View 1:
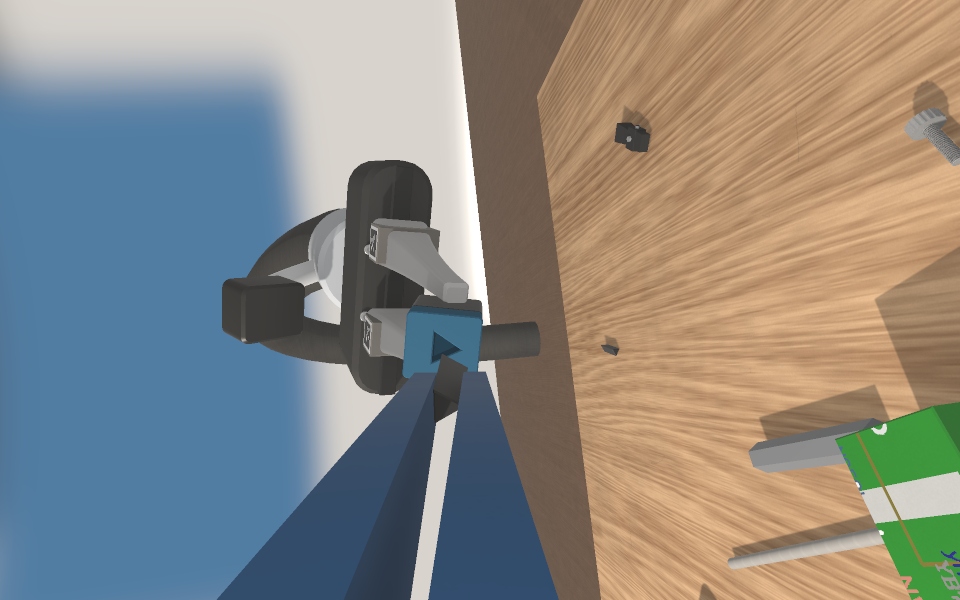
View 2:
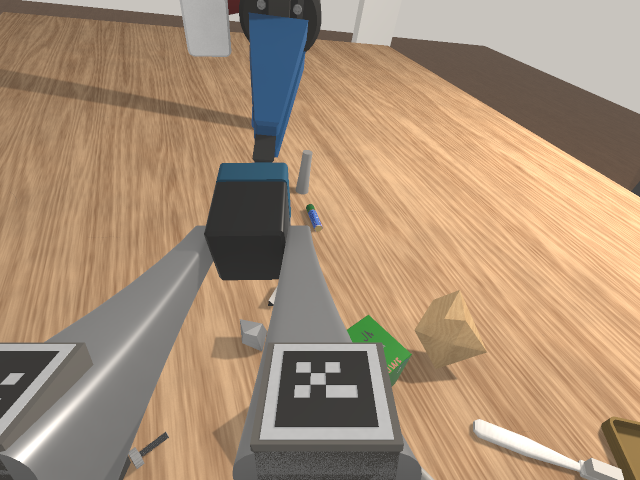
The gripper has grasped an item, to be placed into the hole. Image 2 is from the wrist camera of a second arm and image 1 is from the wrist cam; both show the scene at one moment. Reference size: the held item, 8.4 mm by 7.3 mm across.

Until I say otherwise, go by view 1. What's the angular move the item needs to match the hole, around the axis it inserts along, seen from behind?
6.6 degrees clockwise
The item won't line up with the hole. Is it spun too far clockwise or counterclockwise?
It's spun 6.6° too far counterclockwise.
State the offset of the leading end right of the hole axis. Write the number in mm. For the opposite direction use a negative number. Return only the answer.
+4
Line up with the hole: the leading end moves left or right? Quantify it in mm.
Left, 4 mm
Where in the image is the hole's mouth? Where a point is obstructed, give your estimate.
(442, 348)
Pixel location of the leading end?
(450, 367)
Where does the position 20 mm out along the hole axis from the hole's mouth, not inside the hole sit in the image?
(437, 368)
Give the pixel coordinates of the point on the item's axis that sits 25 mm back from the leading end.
(445, 400)
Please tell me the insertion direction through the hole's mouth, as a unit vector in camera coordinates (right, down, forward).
[0.00, -0.18, 0.98]
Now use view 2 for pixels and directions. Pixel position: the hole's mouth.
(257, 189)
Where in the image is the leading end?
(263, 165)
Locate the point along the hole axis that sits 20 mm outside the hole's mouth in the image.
(262, 154)
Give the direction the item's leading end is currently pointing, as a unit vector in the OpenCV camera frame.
[0.02, 0.77, -0.63]
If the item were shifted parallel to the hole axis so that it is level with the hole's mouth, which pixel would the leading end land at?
(259, 197)
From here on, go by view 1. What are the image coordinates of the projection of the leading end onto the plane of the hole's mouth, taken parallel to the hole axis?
(453, 349)
